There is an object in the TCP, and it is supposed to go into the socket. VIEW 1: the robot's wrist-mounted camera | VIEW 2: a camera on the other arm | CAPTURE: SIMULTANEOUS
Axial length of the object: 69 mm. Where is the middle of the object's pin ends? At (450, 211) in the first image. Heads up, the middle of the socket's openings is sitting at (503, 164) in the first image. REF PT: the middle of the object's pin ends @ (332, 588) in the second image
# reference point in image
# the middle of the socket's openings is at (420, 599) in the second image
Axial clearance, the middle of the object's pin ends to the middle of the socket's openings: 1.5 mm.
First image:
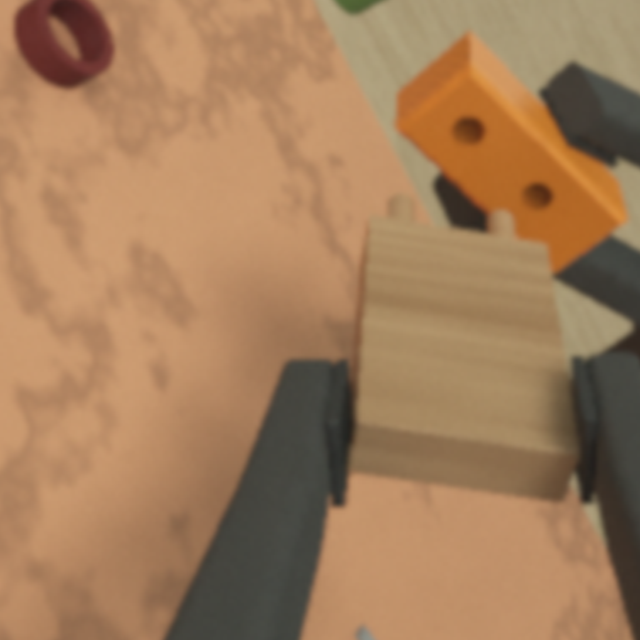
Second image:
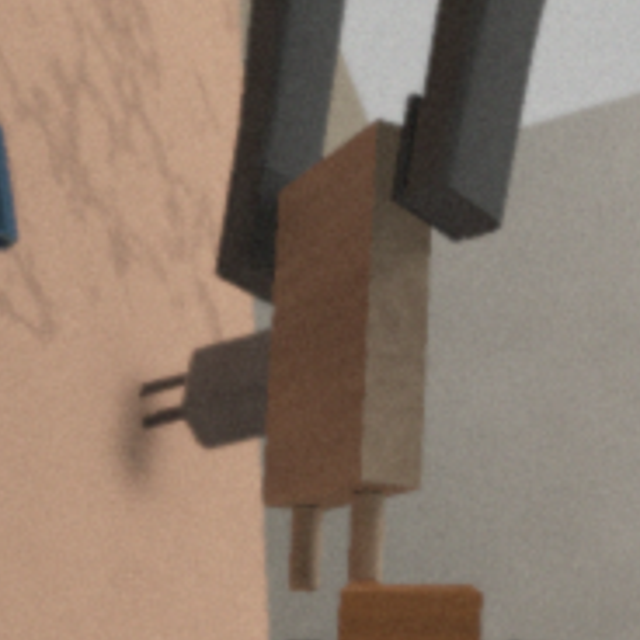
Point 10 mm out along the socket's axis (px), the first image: (505, 192)
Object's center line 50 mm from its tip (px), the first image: (458, 378)
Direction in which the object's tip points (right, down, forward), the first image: [0.00, -0.55, 0.83]
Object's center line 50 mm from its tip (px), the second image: (347, 277)
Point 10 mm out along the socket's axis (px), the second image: (421, 535)
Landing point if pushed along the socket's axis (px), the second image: (332, 597)
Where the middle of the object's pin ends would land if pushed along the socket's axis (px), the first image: (450, 207)

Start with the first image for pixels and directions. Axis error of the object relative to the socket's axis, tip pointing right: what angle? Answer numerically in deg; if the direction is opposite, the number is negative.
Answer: -1

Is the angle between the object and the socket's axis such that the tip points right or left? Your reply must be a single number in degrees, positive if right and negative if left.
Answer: -1

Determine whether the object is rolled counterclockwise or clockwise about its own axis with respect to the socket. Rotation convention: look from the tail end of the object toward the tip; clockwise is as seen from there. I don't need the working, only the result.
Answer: Counterclockwise

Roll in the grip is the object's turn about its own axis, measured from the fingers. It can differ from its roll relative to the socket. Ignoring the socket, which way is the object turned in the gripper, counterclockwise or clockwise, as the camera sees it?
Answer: It's turned clockwise in the gripper.

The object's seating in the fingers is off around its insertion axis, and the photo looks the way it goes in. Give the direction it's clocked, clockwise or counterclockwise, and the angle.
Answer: clockwise, 13°

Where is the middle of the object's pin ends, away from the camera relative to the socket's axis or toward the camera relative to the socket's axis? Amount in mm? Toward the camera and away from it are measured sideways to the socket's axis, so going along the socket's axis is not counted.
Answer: Away, 8.8 mm

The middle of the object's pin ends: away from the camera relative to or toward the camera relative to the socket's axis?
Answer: Away

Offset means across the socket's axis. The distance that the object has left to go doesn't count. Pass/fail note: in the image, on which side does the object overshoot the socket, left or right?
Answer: Left
